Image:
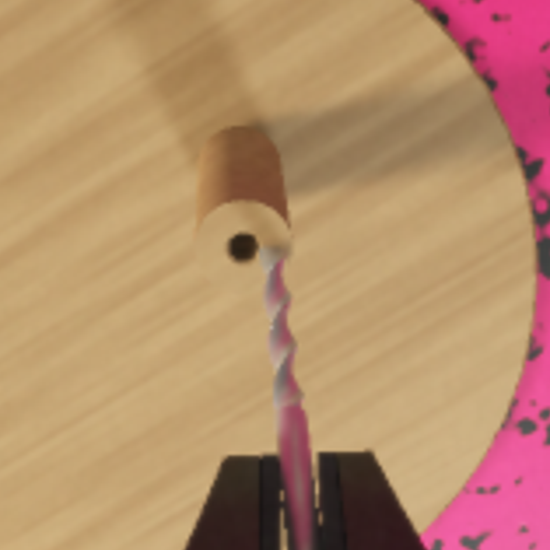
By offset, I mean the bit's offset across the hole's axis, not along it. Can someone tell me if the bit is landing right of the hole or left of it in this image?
It's landing right of it.
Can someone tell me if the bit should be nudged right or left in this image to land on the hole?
It should be nudged left.
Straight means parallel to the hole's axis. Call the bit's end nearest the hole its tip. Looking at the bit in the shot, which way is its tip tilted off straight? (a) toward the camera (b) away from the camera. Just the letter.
a
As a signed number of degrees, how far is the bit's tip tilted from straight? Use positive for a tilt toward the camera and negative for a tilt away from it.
+17°
